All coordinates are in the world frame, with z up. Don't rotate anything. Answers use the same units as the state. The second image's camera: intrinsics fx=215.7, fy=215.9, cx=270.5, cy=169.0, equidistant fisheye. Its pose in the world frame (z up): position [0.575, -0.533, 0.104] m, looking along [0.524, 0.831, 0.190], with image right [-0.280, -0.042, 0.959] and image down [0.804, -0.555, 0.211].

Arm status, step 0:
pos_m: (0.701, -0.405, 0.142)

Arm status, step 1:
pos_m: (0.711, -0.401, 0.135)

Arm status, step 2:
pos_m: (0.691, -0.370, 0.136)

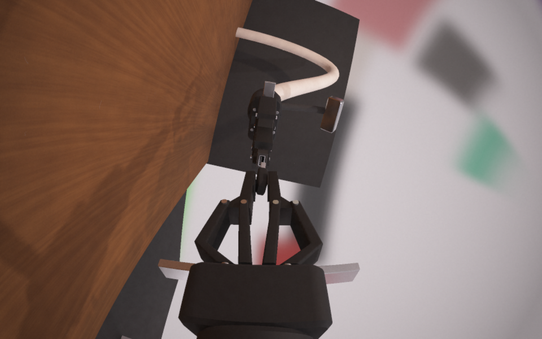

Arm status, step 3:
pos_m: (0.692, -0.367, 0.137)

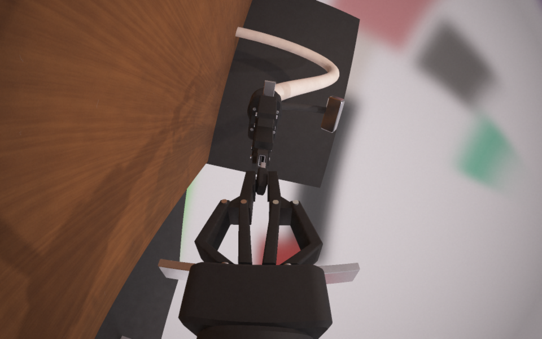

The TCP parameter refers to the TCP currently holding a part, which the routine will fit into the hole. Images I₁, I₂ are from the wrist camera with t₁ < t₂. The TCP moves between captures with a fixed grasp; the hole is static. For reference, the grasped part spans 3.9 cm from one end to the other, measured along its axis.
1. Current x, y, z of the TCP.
(0.692, -0.367, 0.137)
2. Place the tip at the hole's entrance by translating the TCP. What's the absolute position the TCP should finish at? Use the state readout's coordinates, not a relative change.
(0.690, -0.359, 0.136)
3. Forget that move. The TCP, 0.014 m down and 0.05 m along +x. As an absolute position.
(0.742, -0.367, 0.123)
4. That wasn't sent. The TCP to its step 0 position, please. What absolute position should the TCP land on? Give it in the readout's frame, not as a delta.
(0.701, -0.405, 0.142)
